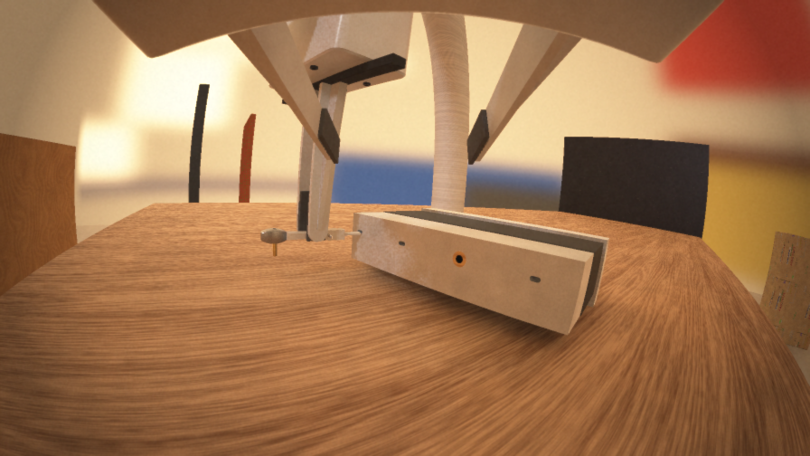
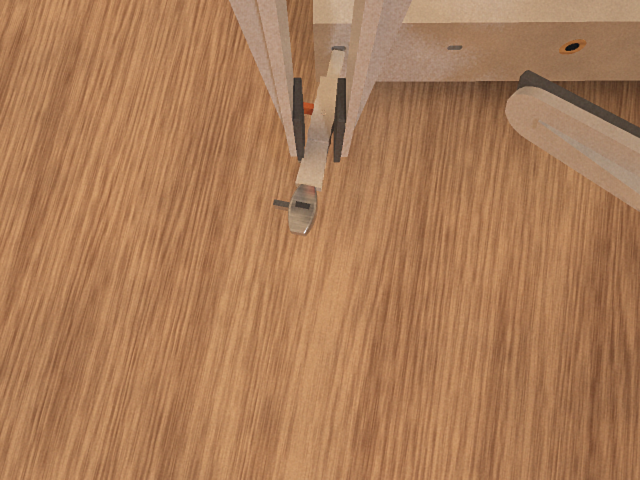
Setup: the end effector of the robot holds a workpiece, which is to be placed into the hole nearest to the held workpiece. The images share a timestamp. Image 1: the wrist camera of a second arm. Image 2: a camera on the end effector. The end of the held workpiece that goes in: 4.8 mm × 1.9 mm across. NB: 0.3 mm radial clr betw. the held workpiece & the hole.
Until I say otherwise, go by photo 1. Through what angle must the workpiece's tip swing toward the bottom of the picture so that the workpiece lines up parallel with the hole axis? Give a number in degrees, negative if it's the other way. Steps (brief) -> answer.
Tip at (359, 233)
50 mm back along its center line: (290, 235)
If it were straight, that would be at (295, 238)
The difference has a component of 3.4 px toward the top of the picture
At about 1.6 px/mm, that's 3.4 / 1.6 = 2.1 mm
Its back end leans asin(2.1 / 50) = 2° that way, so its tip points toward the bottom of the picture
=> -2
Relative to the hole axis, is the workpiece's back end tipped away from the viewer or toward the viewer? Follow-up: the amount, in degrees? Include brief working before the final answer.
If it were straight, the workpiece would be seen about 53° from end-on
It's seen about 64° from end-on
Its back end leans 64 - 53 = 11° away from the viewer, so its tip points toward the viewer
=> 11° away
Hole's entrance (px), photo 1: (359, 231)
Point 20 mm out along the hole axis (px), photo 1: (336, 233)
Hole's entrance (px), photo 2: (338, 48)
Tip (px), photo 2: (338, 52)
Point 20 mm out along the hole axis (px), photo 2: (338, 99)
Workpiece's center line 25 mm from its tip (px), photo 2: (324, 114)
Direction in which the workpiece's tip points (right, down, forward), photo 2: [0.21, -0.97, 0.14]
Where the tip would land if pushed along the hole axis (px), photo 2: (338, 50)
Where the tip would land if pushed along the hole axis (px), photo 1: (359, 233)
